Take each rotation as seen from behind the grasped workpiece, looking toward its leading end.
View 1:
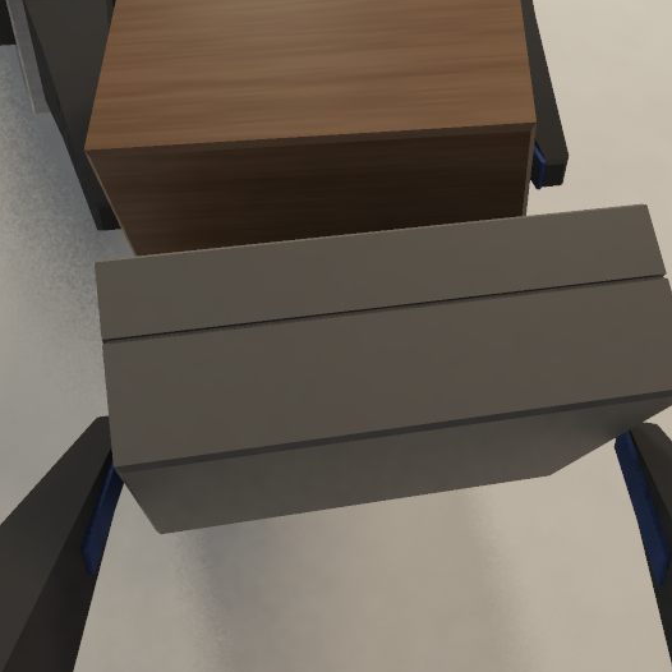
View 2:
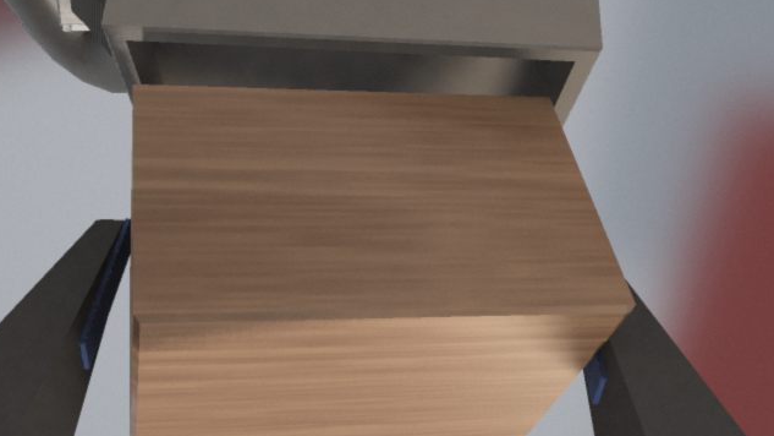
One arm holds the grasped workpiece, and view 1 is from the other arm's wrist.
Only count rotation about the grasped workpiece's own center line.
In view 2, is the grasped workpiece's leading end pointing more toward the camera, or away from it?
Away

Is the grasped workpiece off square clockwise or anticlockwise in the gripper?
Clockwise
